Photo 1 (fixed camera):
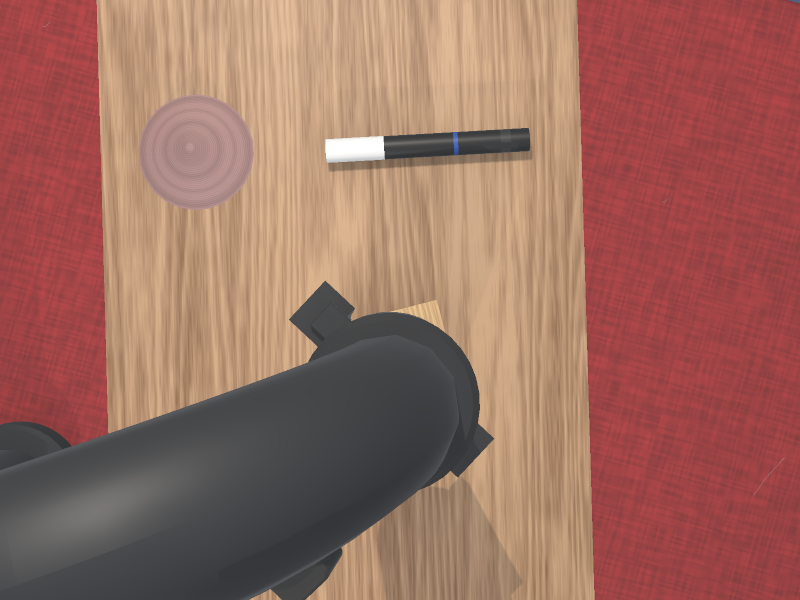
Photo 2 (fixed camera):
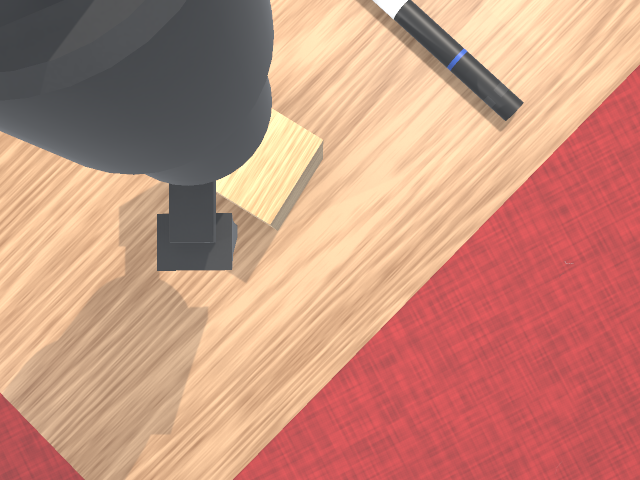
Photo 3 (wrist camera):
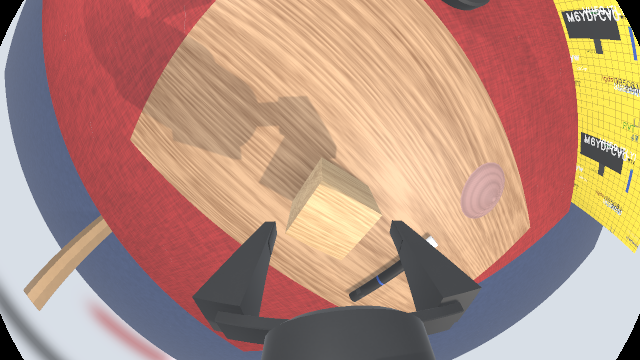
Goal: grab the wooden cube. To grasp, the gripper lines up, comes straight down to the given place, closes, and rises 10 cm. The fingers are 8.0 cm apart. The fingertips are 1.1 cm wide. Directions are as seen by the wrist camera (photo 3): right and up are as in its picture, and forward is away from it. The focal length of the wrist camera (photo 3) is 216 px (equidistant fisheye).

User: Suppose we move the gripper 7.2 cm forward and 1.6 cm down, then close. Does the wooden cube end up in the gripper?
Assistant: No
